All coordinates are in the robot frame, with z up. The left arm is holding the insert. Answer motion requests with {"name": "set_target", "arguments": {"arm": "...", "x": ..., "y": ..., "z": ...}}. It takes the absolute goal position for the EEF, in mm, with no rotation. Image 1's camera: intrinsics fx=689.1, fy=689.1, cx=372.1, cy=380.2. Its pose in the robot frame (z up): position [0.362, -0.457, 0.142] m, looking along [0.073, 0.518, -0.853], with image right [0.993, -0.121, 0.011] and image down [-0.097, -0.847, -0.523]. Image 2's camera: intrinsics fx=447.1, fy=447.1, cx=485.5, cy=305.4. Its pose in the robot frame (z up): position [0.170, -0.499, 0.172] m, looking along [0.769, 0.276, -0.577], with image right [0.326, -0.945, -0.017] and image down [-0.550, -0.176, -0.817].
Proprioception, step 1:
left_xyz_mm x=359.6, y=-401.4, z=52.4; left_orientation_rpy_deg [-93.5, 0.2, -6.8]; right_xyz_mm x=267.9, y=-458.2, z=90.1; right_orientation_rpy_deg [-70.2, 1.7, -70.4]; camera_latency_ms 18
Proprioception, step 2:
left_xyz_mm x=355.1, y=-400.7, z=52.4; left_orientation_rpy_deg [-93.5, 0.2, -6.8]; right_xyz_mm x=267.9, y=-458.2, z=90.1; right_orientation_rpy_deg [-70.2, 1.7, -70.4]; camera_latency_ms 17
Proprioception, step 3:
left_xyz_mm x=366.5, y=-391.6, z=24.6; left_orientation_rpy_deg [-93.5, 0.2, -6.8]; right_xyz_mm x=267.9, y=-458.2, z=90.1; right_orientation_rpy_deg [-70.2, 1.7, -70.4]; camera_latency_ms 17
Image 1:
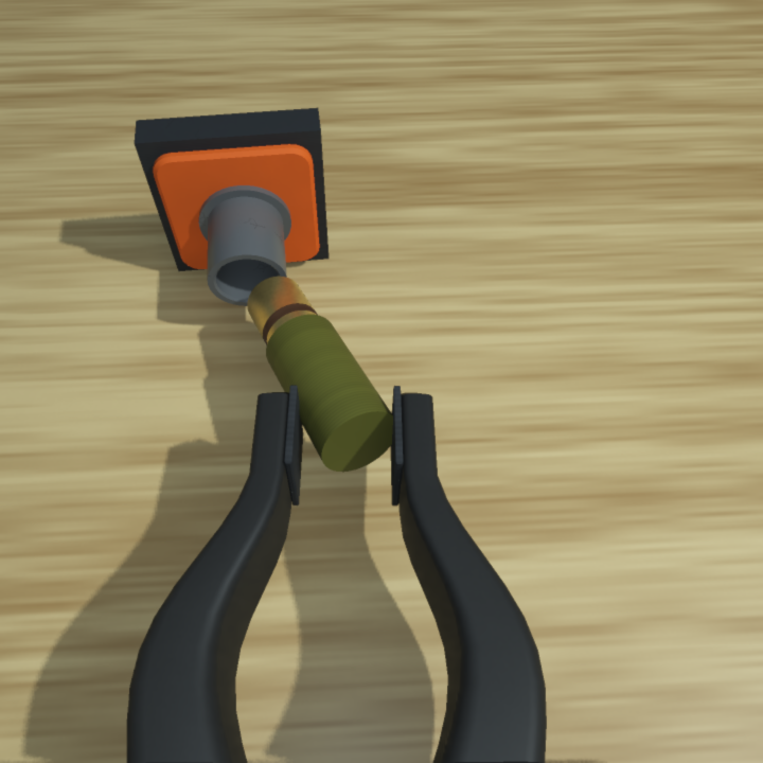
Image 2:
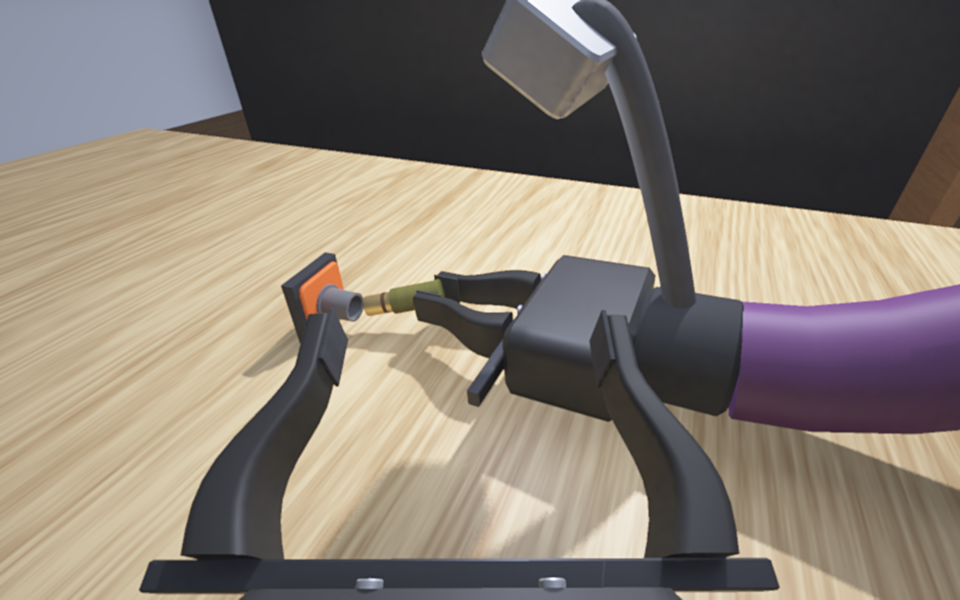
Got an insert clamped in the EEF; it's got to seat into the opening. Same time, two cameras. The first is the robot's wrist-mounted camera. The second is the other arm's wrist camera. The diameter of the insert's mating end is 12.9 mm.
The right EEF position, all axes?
x=267.9, y=-458.2, z=90.1
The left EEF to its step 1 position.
{"name": "set_target", "arguments": {"arm": "left", "x": 359.6, "y": -401.4, "z": 52.4}}
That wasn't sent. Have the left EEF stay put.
{"name": "set_target", "arguments": {"arm": "left", "x": 366.5, "y": -391.6, "z": 24.6}}
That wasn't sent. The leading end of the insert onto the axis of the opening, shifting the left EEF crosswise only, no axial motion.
{"name": "set_target", "arguments": {"arm": "left", "x": 361.1, "y": -391.6, "z": 26.6}}
